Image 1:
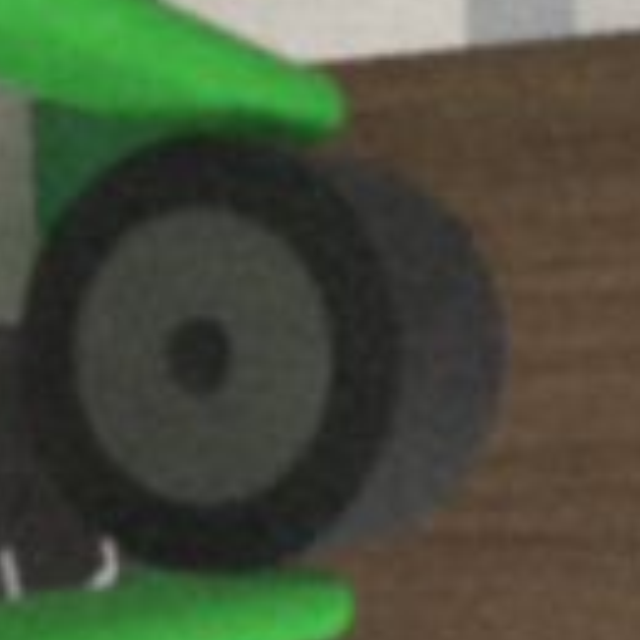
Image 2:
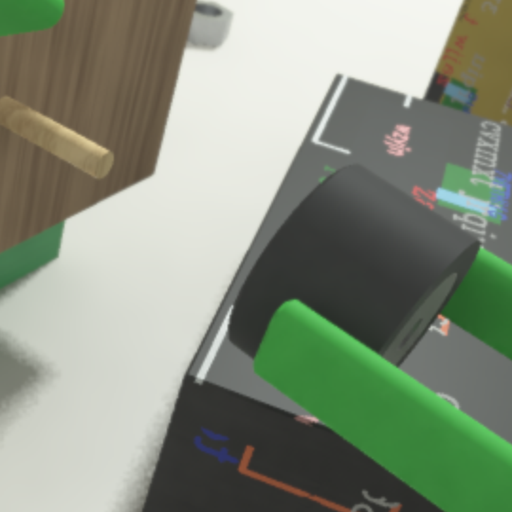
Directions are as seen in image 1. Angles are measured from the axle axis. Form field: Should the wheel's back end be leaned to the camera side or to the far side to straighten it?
The back end should be leaned 7° to the camera side.

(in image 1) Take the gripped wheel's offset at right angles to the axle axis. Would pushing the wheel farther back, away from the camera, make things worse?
No
